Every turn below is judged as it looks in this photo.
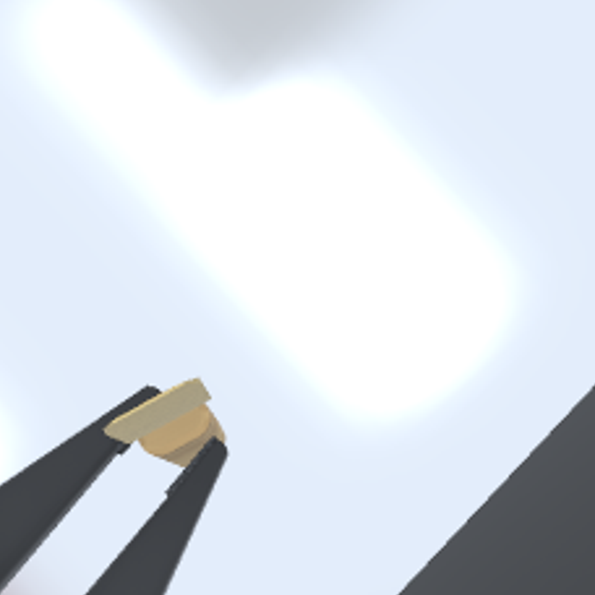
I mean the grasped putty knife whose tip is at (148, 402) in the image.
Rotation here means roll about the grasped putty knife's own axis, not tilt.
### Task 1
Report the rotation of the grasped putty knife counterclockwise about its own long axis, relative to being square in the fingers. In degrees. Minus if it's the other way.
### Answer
-21

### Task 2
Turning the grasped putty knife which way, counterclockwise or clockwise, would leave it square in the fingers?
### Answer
Counterclockwise
